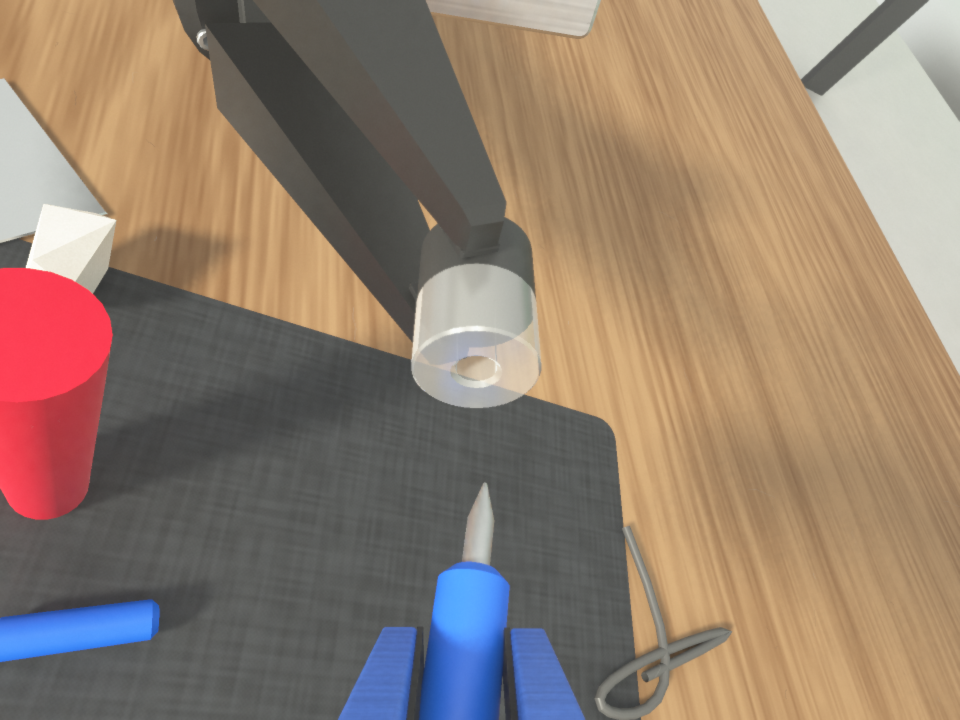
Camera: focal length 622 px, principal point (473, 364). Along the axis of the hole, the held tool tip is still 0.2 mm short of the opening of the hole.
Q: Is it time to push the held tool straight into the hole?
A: Not yet. Swing the held tool's back end 6° right, pivoting on its tip. Shift the held tool 1.3 mm left and 31.9 mm toward the camera. Then guide it straight in.
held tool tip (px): (485, 483)
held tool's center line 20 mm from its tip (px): (472, 595)
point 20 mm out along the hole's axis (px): (475, 505)
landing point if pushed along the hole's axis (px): (485, 482)
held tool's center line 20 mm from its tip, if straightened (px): (486, 597)
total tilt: 6°
